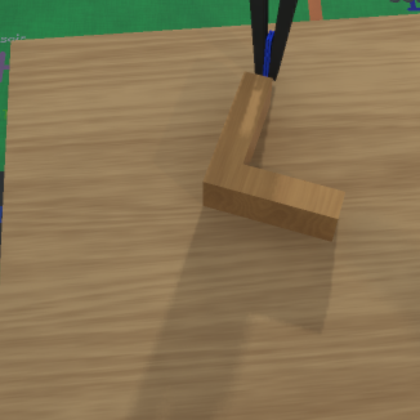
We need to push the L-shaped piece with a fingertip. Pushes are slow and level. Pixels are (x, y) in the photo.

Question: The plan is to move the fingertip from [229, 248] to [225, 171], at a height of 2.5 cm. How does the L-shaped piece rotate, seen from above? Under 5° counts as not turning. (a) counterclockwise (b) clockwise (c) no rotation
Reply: b
